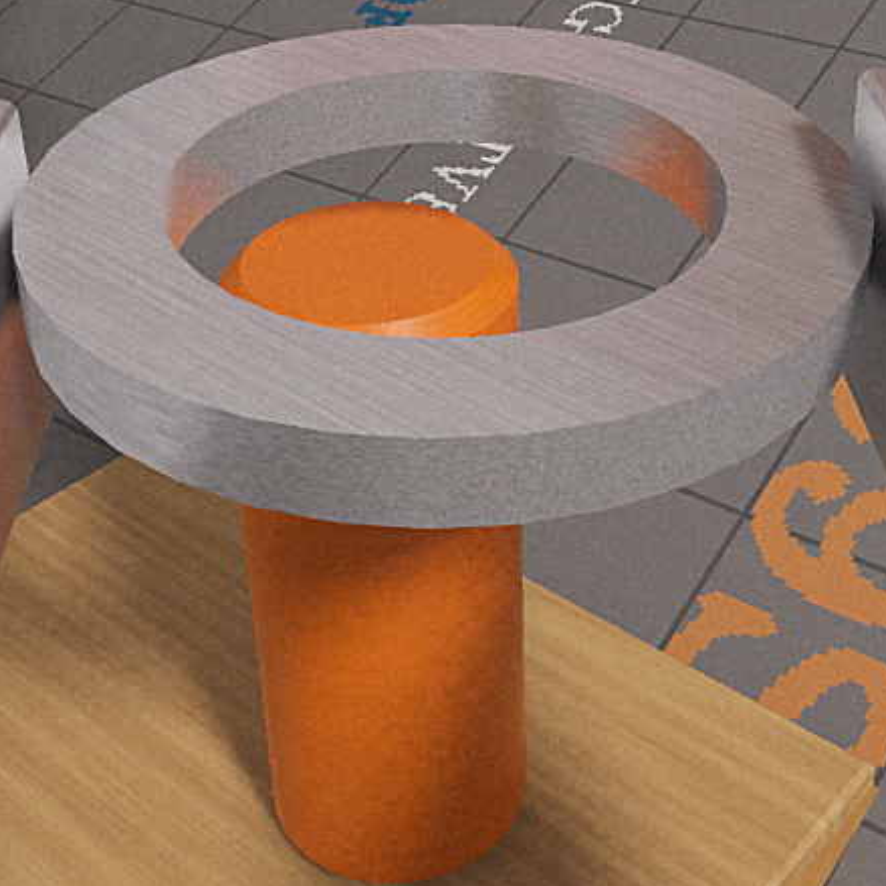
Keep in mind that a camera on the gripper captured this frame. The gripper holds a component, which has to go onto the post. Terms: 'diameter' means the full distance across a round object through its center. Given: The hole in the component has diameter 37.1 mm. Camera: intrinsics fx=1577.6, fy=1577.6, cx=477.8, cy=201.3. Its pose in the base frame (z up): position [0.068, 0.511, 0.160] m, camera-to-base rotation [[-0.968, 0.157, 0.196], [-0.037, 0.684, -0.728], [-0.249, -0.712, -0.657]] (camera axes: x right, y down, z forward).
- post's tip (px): [366, 258]
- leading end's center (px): [445, 262]
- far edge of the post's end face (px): [366, 201]
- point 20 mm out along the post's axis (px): [352, 30]
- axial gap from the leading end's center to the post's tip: 10.8 mm
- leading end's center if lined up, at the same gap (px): [359, 139]
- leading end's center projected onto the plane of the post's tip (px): [450, 396]

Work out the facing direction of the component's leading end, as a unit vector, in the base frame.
[0.23, 0.25, -0.94]

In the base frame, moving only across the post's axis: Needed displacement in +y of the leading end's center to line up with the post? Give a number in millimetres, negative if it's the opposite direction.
-19.4

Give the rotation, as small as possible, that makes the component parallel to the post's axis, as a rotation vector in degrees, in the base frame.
[1, 1, 1]

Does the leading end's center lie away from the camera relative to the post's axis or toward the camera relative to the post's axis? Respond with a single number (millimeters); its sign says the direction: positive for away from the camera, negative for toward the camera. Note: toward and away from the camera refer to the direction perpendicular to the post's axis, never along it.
-21.0

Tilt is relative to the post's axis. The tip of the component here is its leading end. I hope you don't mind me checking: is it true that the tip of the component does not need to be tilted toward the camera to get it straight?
No

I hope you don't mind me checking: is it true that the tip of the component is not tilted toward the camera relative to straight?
Yes

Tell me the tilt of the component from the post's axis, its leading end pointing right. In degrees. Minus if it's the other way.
-1

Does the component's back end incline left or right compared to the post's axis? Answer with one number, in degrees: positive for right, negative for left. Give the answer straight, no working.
1

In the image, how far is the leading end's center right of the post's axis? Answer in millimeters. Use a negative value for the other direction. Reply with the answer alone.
5.9

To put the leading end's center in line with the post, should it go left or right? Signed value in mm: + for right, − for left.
-5.9
